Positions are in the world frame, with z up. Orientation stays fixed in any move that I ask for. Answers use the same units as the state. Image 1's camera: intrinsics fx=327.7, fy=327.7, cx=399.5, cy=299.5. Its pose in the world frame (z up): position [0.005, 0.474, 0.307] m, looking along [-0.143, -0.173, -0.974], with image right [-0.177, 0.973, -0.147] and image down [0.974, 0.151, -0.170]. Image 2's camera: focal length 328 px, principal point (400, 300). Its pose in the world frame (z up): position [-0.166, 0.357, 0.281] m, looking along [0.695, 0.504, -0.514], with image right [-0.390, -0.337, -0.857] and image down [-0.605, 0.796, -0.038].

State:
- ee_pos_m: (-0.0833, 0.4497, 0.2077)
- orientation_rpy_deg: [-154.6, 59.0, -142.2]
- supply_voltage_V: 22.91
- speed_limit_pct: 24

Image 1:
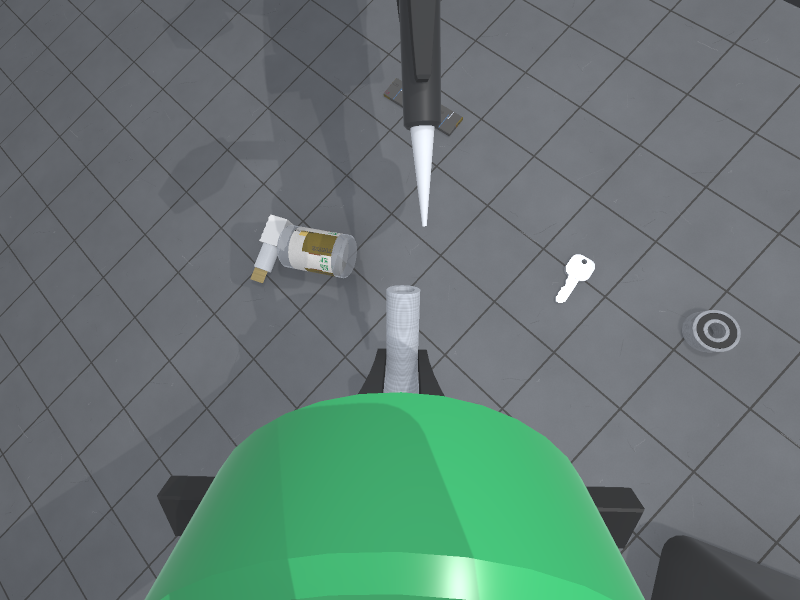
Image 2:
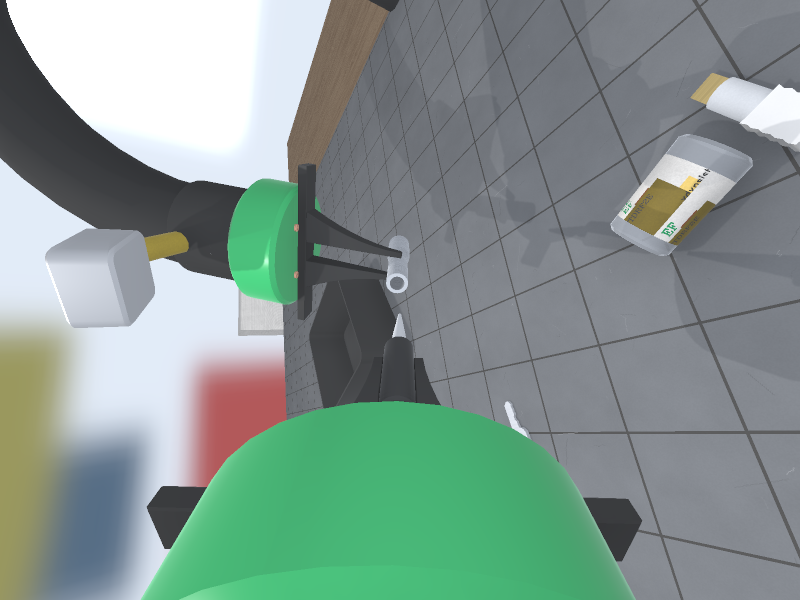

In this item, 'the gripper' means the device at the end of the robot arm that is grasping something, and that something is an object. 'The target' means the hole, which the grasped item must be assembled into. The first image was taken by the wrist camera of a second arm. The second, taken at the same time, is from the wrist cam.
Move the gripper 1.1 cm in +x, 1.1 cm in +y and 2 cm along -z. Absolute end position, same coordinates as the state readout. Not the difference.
(-0.0723, 0.4607, 0.1877)
